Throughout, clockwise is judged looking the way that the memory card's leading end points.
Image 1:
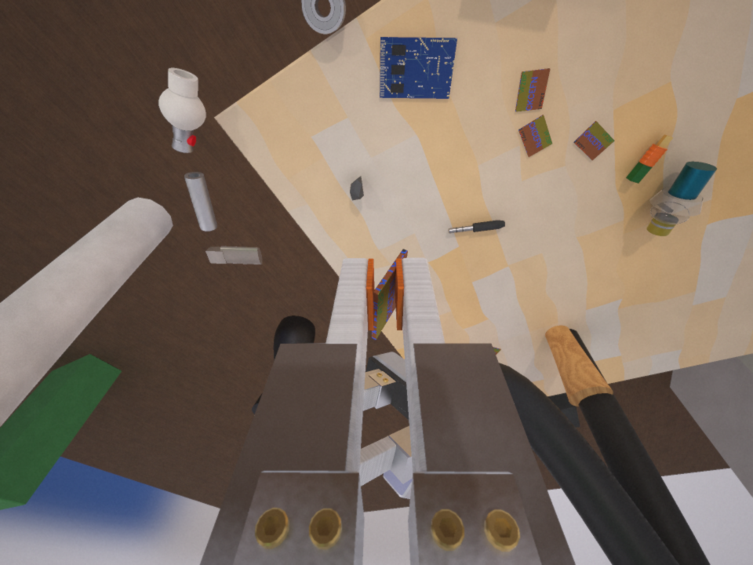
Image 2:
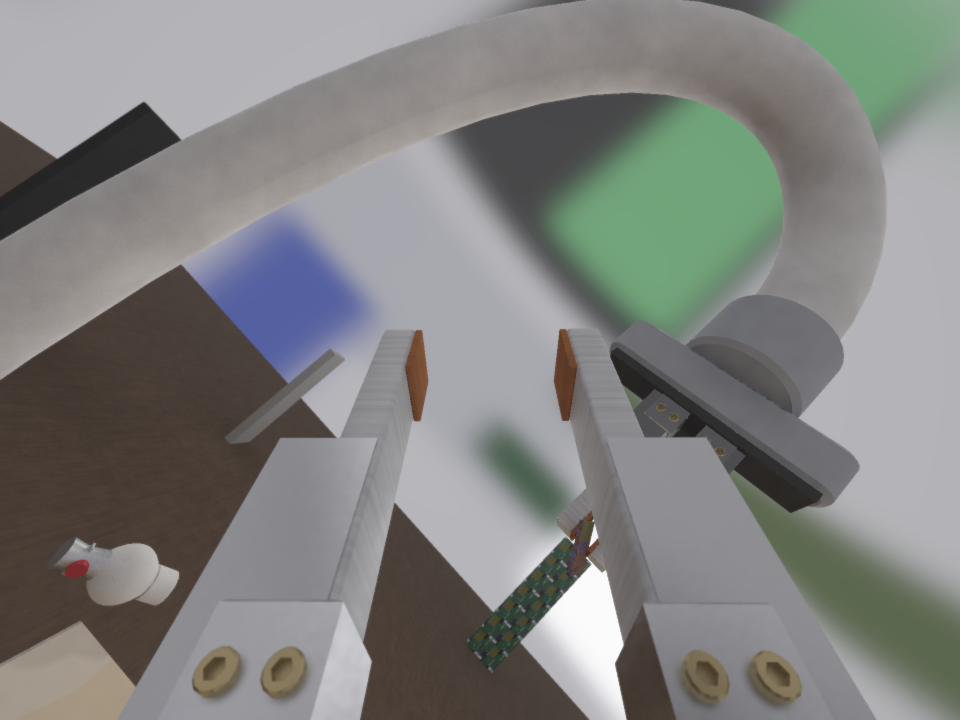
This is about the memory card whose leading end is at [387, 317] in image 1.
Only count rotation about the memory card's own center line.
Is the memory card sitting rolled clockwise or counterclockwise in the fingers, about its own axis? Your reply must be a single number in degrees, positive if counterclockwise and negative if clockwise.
-28
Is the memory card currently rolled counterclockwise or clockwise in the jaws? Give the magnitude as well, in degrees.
28° clockwise
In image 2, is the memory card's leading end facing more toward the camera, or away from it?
Toward
